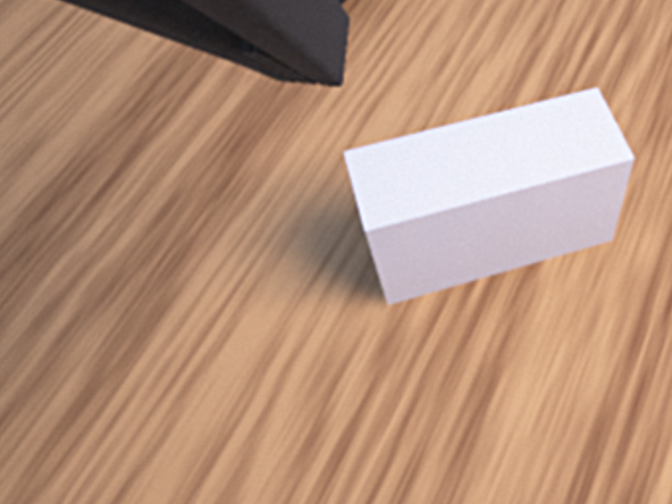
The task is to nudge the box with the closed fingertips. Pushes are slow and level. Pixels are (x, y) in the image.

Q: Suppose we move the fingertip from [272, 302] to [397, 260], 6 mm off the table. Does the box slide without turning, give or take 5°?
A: Yes
